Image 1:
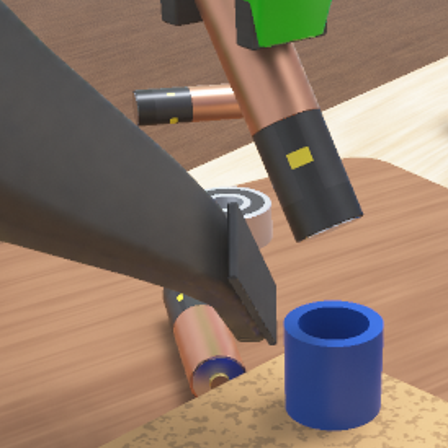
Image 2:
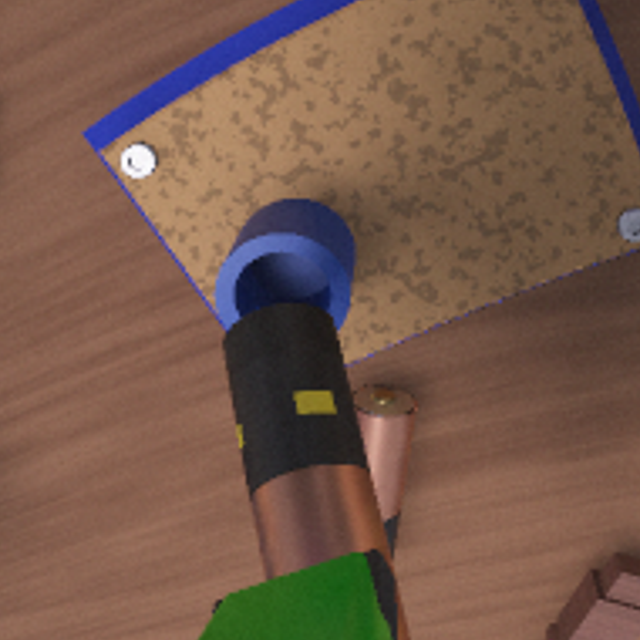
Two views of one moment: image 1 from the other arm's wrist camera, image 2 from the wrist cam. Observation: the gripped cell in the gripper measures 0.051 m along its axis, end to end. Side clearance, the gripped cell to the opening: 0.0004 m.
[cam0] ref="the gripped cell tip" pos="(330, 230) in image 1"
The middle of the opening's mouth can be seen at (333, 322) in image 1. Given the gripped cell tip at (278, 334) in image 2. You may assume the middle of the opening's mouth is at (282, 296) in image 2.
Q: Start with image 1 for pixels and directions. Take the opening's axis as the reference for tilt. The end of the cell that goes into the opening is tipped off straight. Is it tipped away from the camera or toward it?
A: toward
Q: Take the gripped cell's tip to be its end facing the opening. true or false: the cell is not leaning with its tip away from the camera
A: true
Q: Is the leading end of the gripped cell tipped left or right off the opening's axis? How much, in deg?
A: 23° right
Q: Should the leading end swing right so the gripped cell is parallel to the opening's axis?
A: no
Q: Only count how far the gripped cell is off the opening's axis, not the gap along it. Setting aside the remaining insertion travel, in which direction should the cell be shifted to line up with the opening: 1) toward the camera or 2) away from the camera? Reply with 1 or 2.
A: 2
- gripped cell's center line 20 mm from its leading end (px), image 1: (290, 133)
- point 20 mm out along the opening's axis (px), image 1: (334, 234)
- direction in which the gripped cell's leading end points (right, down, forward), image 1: [0.38, 0.92, 0.11]
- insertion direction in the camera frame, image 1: [-0.04, 0.85, 0.53]
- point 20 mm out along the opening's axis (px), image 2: (264, 354)
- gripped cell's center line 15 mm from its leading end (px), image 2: (300, 437)
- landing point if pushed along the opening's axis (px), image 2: (296, 270)
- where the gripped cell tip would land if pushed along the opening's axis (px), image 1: (329, 333)
